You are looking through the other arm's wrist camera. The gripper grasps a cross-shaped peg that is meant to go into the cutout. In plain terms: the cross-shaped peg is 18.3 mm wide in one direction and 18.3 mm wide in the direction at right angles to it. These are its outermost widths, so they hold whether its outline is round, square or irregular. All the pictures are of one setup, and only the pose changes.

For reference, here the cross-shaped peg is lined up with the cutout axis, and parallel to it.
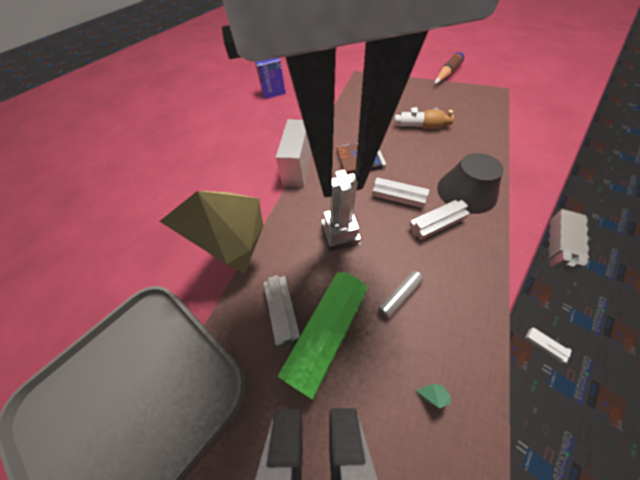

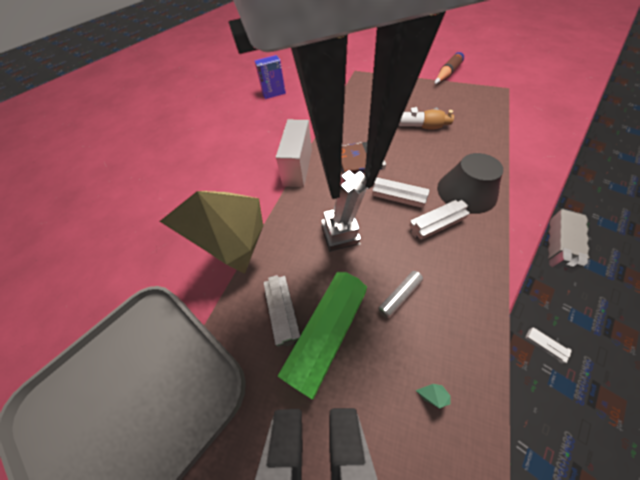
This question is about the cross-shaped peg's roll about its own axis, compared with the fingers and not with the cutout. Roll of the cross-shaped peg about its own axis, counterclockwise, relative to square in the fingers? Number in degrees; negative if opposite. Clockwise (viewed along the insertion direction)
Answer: 22

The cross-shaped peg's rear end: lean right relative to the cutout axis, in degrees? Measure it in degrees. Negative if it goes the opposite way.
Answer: 6

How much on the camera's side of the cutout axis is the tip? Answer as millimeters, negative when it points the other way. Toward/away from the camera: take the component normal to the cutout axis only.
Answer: -1.2

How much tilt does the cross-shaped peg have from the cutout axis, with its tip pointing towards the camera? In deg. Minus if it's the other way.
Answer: -6
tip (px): [343, 216]
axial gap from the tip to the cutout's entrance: 4.8 mm

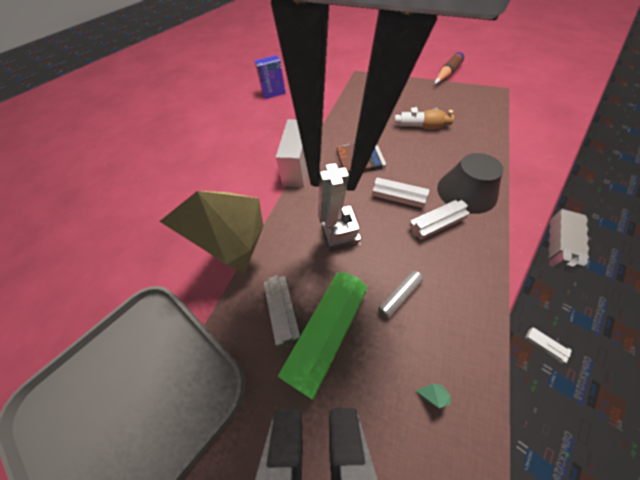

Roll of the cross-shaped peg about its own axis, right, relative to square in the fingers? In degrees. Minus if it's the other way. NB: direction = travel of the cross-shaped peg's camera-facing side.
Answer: 21

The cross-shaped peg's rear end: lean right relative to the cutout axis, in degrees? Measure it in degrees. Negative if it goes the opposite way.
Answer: 4

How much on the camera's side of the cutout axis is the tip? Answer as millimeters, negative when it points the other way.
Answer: 4.1

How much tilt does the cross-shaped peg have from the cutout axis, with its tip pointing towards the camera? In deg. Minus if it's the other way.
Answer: 1
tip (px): [329, 217]
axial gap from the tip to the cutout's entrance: 9.9 mm

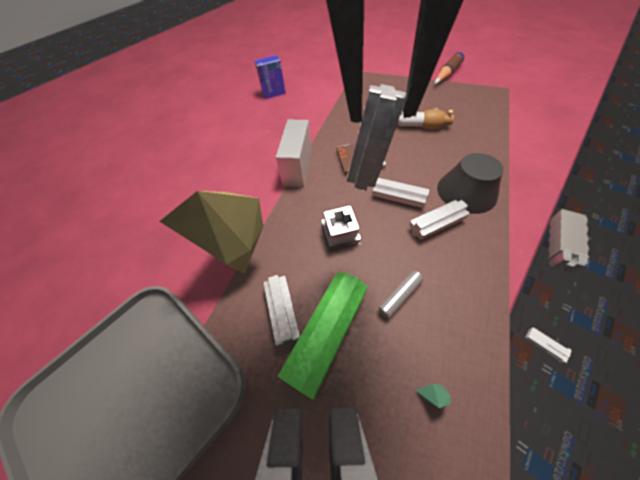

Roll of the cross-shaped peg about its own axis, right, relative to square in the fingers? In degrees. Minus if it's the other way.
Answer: -5

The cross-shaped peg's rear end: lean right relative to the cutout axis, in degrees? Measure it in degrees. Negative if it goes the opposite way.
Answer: 8

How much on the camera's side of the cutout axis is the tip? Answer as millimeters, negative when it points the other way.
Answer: 12.0

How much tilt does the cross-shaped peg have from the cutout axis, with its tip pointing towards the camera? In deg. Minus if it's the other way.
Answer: 17
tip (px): [360, 182]
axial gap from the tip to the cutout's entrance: 66.7 mm

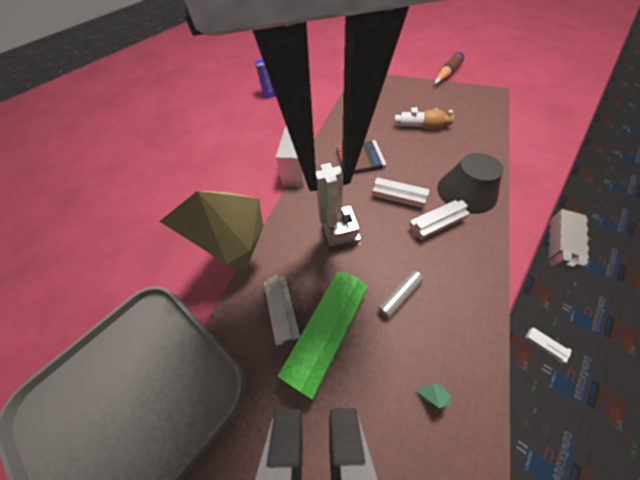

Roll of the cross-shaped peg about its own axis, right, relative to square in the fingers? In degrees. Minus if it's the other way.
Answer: 3

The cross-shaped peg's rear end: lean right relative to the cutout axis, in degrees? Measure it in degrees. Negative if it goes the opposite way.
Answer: -1

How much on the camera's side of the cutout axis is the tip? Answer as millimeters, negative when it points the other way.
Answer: 3.3

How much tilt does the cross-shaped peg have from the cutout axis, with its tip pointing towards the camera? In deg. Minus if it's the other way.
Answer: 4
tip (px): [330, 218]
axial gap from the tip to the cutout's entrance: 7.5 mm

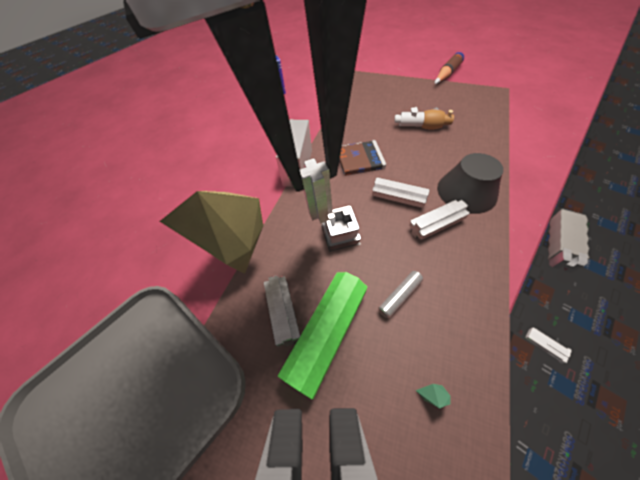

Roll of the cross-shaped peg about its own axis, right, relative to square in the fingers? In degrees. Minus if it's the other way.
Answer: -4

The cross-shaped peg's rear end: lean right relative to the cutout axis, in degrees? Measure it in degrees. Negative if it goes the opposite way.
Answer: -3

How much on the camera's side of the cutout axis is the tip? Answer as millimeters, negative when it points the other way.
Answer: 4.1

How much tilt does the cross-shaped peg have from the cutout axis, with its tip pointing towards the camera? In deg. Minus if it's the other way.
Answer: -1
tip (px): [321, 213]
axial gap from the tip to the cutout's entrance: 16.5 mm

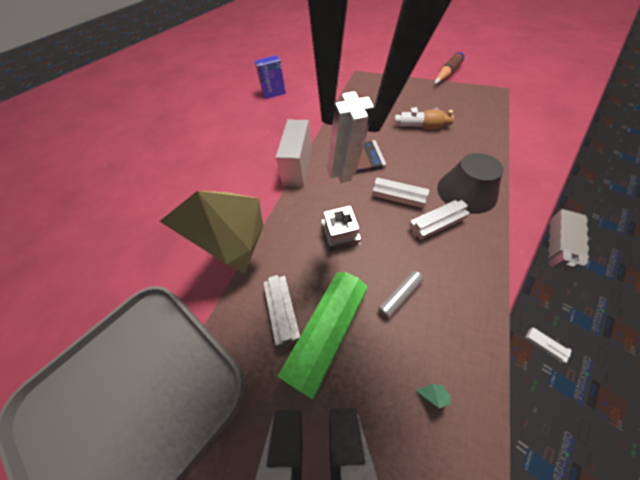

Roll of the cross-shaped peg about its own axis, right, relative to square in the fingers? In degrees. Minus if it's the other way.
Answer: 28

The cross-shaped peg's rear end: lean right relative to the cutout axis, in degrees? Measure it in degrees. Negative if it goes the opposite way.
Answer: 6

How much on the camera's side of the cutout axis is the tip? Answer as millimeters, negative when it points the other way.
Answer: -1.0

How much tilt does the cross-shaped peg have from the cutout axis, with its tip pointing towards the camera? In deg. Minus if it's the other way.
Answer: -4
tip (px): [341, 171]
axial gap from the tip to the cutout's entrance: 60.4 mm

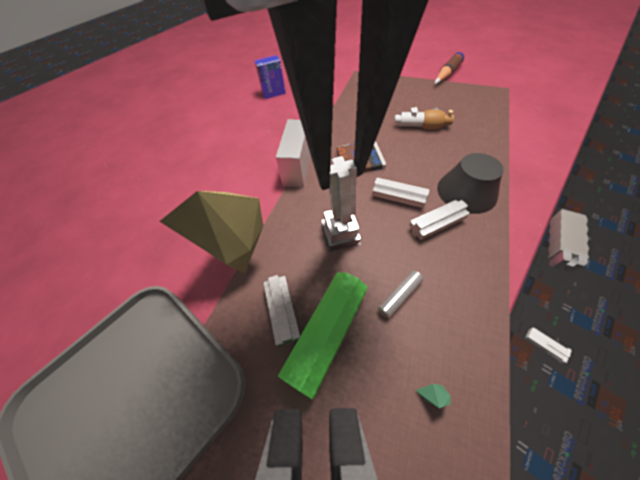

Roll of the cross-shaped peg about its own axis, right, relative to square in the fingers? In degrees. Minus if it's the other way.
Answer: -11

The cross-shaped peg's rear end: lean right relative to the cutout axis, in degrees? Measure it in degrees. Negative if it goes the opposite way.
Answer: -4

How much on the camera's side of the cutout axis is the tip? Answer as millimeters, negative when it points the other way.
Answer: 4.9

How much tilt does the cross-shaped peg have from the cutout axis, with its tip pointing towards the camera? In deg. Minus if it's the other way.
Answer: 1
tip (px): [343, 214]
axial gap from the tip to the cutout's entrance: 17.2 mm
